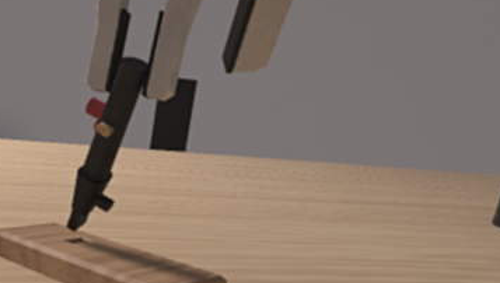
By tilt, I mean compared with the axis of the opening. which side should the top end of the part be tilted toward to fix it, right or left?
left
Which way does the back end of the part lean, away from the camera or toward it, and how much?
Toward the camera, 23 degrees.
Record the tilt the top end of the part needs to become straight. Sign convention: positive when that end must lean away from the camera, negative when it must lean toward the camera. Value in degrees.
23°
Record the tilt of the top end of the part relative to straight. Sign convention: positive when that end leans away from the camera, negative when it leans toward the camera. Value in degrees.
-23°
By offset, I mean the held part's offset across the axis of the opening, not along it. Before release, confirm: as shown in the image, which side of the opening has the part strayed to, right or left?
Left
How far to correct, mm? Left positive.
-1.4 mm
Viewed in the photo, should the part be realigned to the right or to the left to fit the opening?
Right
